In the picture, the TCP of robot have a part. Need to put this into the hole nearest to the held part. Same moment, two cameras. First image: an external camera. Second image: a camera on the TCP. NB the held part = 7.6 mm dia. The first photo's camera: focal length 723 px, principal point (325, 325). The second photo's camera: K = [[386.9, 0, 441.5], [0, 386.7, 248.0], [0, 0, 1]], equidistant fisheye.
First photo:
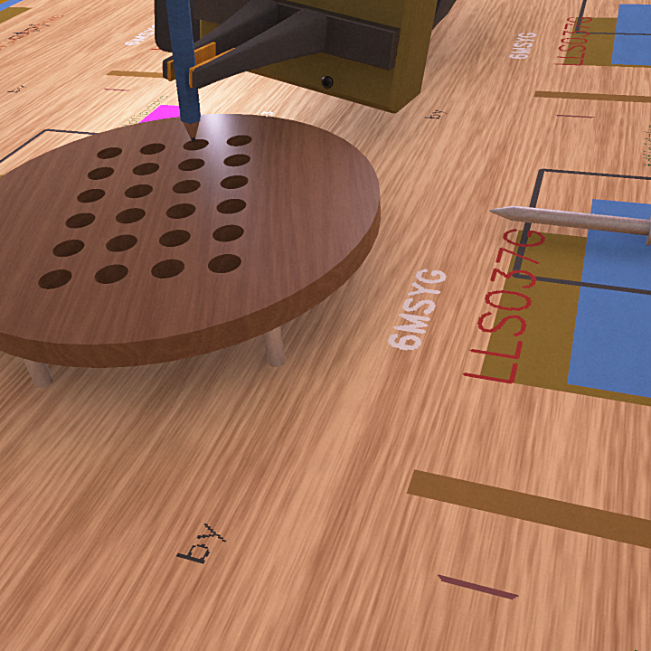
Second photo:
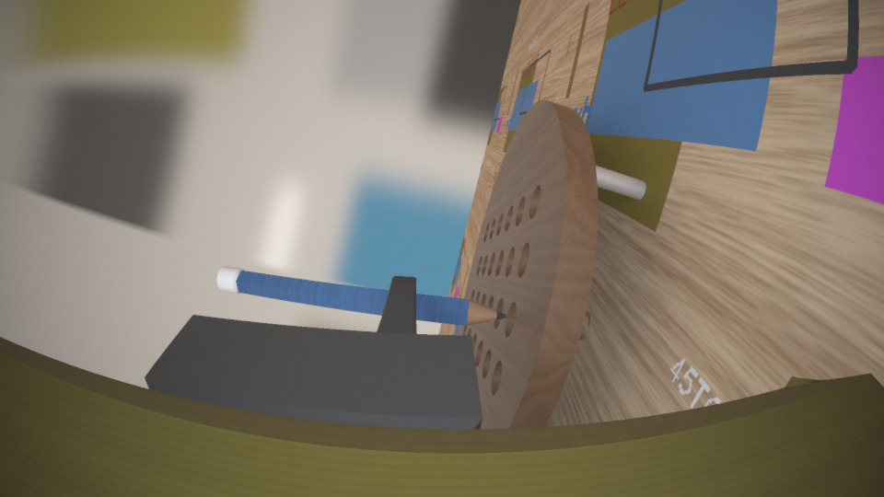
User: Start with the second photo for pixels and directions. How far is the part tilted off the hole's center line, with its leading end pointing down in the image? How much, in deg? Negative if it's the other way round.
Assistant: -6
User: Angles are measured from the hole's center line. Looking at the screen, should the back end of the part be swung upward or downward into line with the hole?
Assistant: upward
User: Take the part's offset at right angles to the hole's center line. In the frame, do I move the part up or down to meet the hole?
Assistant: down
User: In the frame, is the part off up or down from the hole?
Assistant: up
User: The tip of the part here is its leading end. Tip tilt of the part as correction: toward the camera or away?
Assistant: As correction, the tip should be tilted 10° away from the camera.
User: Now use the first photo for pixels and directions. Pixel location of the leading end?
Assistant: (193, 141)
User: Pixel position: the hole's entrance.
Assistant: (195, 144)
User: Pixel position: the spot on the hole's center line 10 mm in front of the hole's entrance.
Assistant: (190, 117)
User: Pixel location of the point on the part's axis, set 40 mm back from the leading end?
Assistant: (181, 32)
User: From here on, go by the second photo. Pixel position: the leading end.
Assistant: (505, 316)
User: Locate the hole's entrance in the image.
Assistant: (510, 319)
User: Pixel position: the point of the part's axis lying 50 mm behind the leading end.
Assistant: (321, 293)
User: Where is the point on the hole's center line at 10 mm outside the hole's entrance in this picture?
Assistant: (472, 311)
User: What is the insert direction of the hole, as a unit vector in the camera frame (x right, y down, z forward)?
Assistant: [0.97, 0.22, 0.03]
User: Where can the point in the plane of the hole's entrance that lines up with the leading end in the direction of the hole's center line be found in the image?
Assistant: (510, 317)
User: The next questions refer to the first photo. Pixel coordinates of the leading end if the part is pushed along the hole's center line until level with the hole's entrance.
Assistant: (194, 145)
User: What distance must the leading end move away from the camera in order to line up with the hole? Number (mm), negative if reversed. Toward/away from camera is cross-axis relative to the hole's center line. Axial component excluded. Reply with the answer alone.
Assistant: 0.1
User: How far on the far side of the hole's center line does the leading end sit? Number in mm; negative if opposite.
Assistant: -0.1
